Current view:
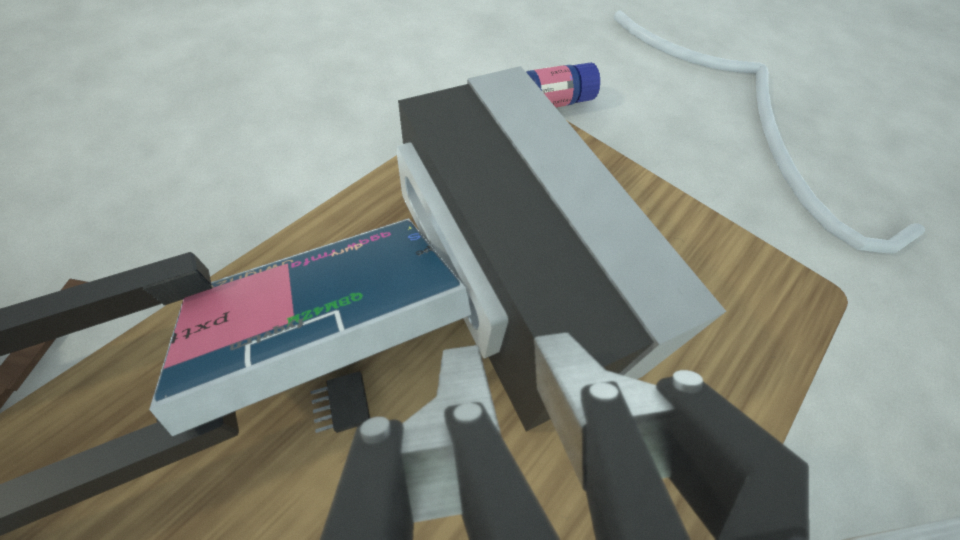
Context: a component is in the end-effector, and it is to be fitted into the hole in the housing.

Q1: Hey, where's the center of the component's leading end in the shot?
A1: (435, 259)

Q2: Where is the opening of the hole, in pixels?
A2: (438, 247)

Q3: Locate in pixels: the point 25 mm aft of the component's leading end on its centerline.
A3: (372, 281)

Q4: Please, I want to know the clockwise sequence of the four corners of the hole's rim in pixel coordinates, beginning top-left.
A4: (403, 170), (479, 315), (476, 334), (407, 196)

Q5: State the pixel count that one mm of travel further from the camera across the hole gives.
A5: 0.6

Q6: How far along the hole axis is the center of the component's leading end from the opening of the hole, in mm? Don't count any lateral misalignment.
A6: 1.3 mm

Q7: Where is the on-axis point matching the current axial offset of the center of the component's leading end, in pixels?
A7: (435, 249)

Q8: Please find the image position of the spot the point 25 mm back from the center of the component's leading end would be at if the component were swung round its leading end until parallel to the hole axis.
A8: (372, 281)

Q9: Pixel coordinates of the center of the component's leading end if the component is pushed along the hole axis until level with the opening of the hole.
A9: (438, 258)

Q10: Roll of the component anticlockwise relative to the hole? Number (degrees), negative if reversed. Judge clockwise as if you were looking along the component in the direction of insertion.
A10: 29

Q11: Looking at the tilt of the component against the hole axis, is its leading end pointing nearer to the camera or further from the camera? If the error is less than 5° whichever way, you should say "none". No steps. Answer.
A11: none

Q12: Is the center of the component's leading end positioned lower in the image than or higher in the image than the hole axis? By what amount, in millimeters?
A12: 3.6 mm lower

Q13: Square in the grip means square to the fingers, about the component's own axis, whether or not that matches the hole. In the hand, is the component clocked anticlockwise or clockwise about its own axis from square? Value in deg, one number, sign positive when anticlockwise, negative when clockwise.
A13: 29

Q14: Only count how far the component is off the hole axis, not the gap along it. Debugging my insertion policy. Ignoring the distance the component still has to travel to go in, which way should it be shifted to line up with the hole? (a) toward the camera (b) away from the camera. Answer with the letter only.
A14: a

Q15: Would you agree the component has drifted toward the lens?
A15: No
